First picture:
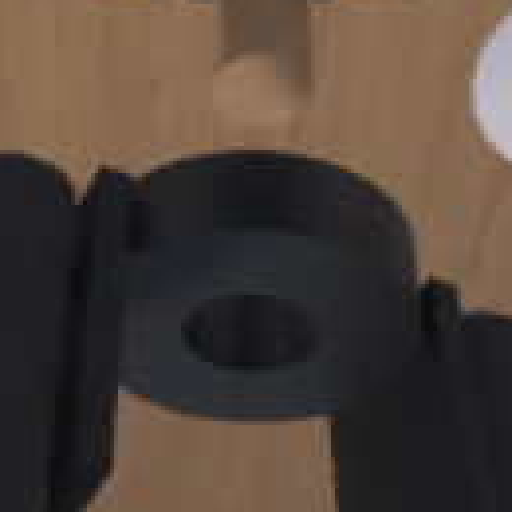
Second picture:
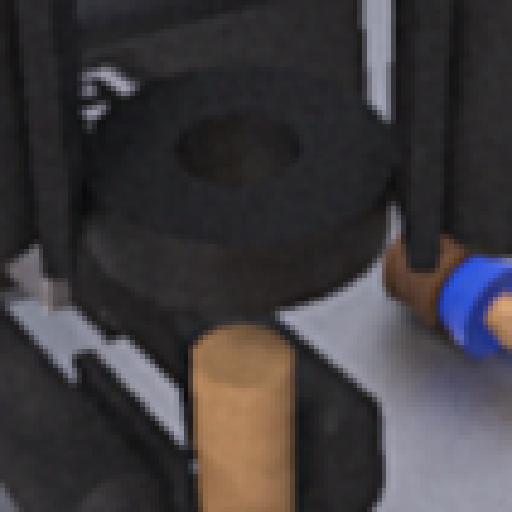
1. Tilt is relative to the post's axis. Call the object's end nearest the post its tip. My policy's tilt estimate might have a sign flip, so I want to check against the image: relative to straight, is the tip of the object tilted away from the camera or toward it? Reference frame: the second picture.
The tip is tilted away from the camera.

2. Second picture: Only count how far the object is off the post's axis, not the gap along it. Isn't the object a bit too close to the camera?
Yes

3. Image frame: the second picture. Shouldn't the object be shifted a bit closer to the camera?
No

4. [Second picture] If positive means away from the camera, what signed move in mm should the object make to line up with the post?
+1.5 mm
